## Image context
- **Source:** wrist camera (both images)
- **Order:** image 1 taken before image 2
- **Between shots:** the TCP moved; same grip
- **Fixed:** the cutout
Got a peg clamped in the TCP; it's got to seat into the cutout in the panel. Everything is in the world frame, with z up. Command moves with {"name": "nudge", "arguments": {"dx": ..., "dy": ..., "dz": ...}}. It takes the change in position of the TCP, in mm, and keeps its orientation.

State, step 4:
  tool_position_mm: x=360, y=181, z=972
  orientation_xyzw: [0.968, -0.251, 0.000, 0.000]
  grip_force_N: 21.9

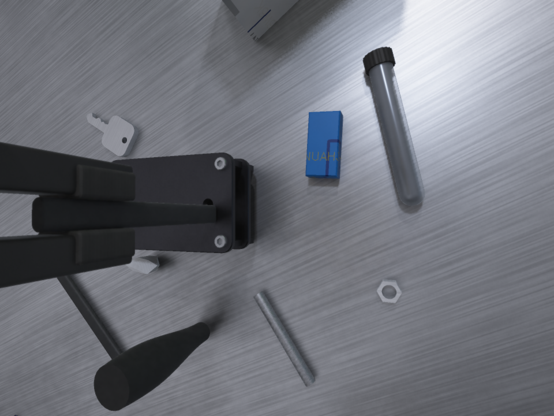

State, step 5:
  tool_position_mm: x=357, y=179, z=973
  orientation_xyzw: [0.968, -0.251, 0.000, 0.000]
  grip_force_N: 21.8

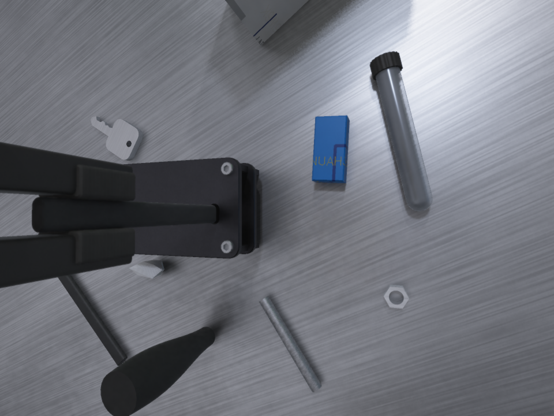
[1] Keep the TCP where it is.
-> {"name": "nudge", "arguments": {"dx": 0, "dy": 0, "dz": 0}}
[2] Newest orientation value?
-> [0.968, -0.251, 0.000, 0.000]
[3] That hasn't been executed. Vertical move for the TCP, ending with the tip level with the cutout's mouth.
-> {"name": "nudge", "arguments": {"dx": 0, "dy": 0, "dz": -2}}
